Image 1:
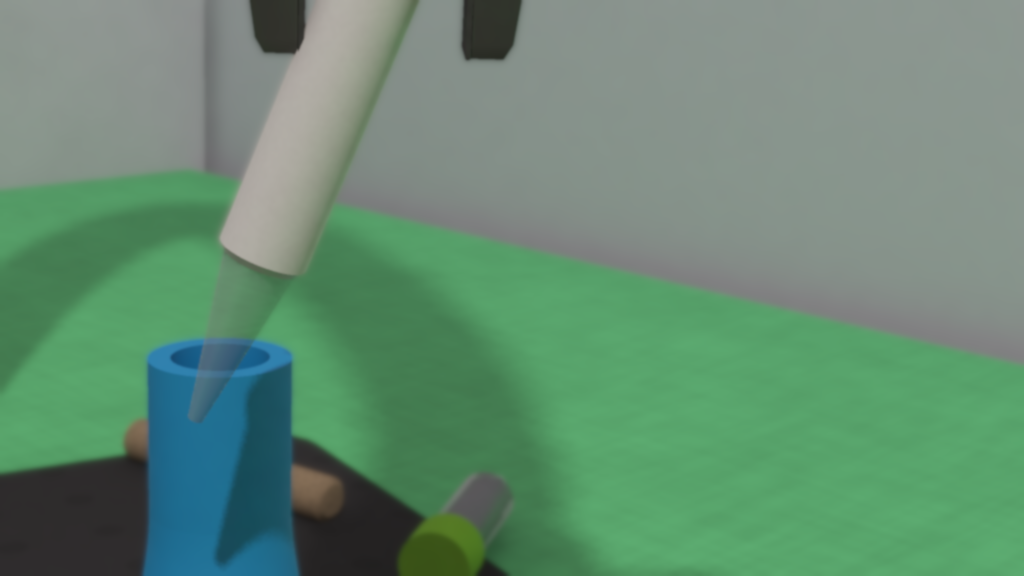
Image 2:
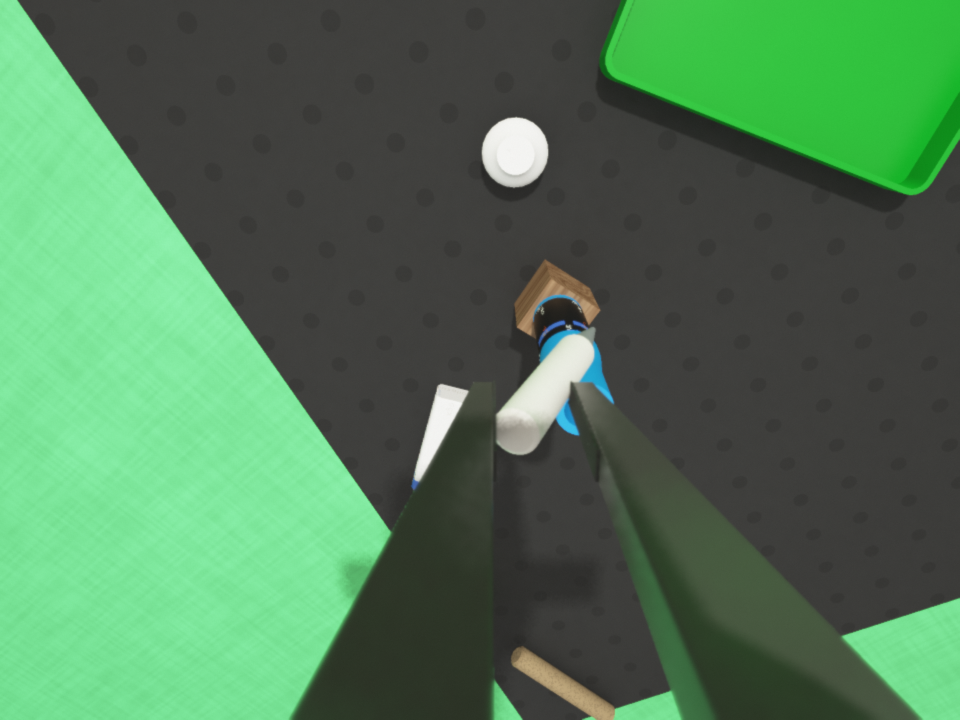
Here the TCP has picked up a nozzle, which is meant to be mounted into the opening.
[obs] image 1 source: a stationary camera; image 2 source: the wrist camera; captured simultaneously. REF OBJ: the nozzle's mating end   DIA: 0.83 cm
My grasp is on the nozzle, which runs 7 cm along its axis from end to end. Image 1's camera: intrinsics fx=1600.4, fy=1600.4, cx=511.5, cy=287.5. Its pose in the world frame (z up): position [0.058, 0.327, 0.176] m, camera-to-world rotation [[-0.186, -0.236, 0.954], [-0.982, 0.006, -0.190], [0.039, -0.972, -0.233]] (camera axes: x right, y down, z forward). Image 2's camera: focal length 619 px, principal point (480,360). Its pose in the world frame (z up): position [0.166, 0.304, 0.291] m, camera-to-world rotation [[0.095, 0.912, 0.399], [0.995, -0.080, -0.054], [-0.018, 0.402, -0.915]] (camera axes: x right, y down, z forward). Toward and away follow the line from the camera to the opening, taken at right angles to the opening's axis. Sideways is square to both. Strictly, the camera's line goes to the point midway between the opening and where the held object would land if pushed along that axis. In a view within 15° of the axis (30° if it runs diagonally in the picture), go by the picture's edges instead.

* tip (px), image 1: (195,419)
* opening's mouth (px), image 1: (220,356)
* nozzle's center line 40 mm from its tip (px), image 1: (327,97)
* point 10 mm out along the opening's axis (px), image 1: (220,282)
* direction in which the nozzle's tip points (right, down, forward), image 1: [-0.40, 0.89, 0.22]
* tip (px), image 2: (592,329)
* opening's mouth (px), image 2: (584,409)
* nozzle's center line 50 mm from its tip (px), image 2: (543,394)
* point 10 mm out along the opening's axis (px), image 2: (589,425)
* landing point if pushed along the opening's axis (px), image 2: (592,329)
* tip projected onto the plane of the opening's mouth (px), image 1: (195,423)

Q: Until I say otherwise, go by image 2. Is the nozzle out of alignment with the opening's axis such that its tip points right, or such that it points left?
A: right

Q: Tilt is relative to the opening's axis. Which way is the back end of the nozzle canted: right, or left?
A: It's canted left.

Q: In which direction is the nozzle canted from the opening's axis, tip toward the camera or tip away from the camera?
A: away

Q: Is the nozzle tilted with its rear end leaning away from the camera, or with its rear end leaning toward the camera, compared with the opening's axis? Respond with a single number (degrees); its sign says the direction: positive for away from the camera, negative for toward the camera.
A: -10

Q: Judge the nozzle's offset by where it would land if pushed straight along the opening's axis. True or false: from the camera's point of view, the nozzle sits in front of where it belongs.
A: True
